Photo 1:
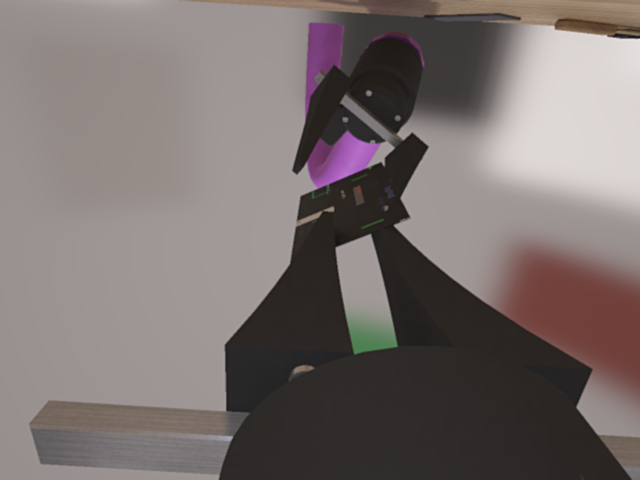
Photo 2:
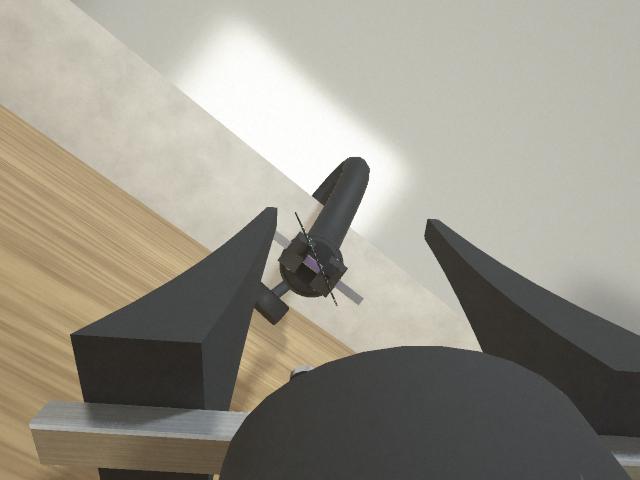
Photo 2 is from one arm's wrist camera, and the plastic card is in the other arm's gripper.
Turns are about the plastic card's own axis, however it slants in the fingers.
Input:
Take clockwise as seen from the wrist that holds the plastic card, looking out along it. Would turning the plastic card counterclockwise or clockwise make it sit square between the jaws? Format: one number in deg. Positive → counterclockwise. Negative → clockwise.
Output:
-28

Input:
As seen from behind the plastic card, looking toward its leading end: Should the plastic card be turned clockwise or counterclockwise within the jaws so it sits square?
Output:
clockwise
